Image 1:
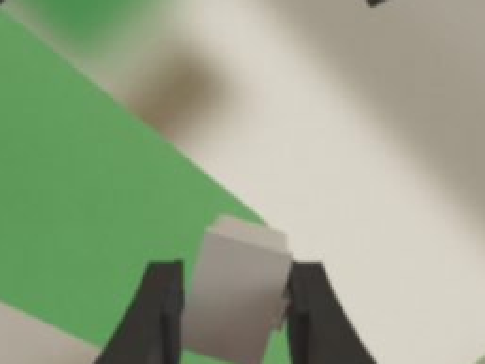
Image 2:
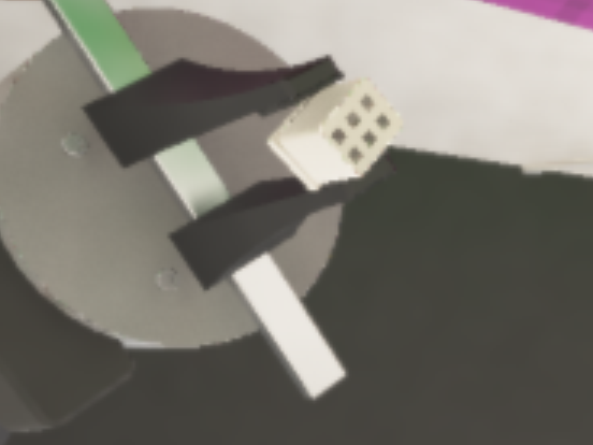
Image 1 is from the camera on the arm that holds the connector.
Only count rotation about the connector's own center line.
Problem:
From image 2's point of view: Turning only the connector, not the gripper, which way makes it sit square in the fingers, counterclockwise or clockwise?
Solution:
clockwise
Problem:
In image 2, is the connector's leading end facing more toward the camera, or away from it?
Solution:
toward
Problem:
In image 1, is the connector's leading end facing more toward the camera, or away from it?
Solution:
away
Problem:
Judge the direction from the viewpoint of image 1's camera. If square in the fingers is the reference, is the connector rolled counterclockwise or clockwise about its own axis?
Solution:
clockwise
